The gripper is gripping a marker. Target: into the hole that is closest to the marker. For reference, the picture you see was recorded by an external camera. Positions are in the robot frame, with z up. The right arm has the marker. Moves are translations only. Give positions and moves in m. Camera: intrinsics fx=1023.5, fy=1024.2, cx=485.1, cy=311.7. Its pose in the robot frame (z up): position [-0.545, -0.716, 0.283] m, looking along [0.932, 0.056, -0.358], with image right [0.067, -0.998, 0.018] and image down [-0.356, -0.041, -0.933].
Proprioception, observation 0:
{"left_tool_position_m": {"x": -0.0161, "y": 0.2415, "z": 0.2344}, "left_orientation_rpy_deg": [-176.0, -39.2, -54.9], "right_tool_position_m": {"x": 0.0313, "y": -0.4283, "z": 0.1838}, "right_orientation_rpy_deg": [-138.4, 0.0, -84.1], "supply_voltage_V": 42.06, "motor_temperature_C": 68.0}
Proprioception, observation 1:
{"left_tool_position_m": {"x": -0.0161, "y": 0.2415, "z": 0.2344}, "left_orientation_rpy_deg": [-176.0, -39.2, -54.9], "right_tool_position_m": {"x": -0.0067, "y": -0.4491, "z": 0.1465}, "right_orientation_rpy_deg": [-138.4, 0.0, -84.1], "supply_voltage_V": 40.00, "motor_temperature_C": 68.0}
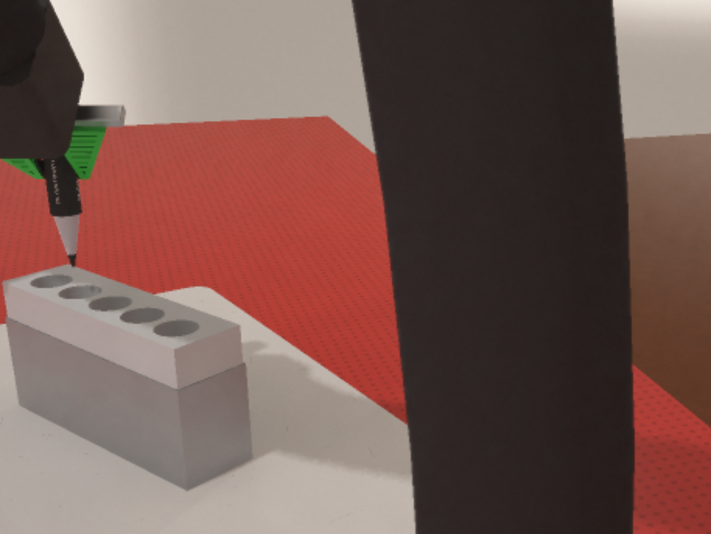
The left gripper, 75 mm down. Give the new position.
{"x": -0.0161, "y": 0.2415, "z": 0.1594}
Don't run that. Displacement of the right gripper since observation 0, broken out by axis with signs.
{"x": -0.0380, "y": -0.0208, "z": -0.0373}
